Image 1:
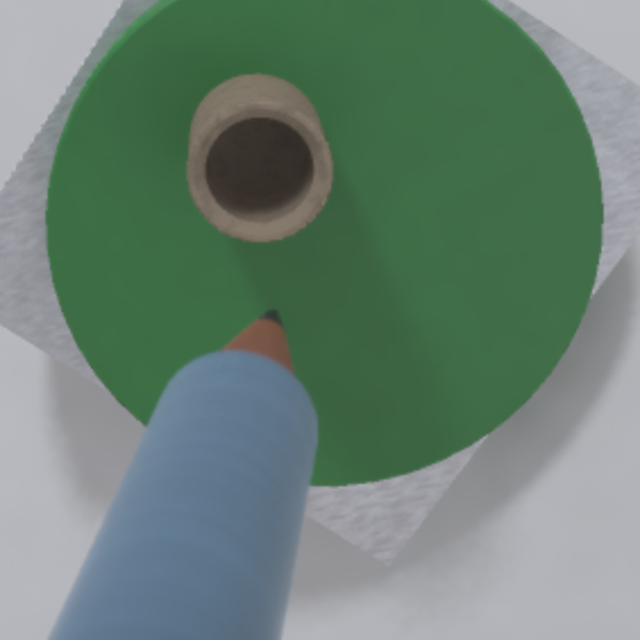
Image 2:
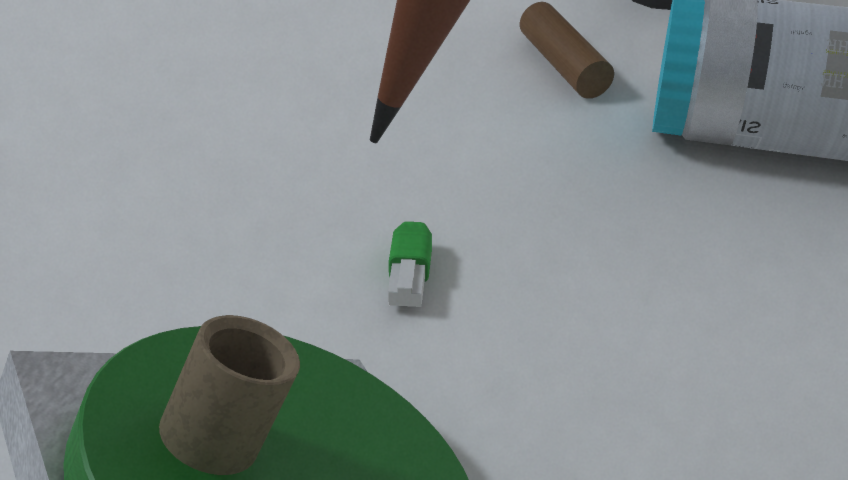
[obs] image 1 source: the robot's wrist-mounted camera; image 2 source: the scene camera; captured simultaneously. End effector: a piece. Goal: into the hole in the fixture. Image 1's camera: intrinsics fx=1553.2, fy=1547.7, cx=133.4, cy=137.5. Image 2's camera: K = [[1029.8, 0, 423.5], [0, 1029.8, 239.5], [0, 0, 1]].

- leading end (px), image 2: (373, 140)
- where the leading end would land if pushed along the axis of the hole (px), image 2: (269, 361)
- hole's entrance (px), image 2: (250, 347)
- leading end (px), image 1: (272, 315)

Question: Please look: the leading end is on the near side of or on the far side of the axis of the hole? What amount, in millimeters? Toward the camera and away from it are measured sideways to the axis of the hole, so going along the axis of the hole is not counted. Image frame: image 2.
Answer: 2.0 mm to the near side

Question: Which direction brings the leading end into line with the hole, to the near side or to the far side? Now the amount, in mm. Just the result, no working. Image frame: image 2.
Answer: 2.0 mm to the far side
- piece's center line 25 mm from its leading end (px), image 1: (252, 378)
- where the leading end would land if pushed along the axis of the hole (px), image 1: (259, 204)
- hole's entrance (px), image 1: (259, 172)
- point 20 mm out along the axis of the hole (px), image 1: (263, 200)
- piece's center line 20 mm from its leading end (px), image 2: (406, 59)

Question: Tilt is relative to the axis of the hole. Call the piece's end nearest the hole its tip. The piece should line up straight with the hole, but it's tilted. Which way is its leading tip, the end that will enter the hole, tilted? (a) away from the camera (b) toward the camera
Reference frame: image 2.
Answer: a

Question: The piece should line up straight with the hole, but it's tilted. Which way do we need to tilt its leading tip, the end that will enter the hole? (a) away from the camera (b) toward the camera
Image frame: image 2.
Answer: b

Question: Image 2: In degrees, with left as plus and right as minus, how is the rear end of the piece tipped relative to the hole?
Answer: +3°

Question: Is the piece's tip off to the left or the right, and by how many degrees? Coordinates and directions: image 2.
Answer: The right, 3°
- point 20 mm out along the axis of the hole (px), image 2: (281, 281)
